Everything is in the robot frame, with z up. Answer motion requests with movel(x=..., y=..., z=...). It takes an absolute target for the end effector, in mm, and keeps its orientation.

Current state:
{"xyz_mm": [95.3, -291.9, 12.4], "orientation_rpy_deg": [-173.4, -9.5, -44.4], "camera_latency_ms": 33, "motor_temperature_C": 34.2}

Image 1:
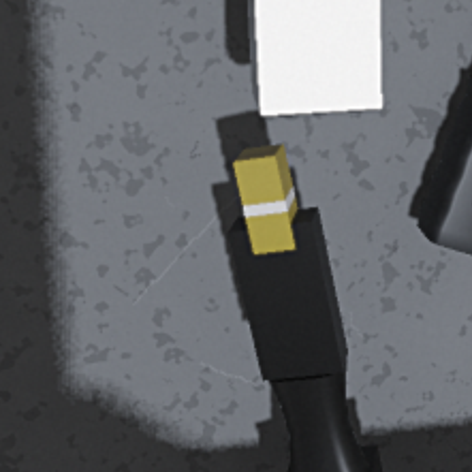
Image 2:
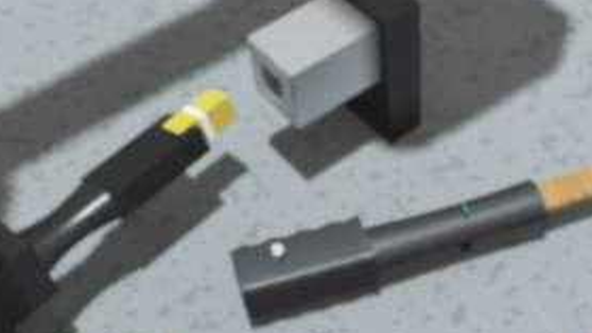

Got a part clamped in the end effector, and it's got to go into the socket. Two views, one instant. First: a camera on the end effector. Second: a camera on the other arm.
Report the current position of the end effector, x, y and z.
[95.3, -291.9, 12.4]
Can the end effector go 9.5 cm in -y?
movel(x=95.3, y=-386.9, z=12.4)
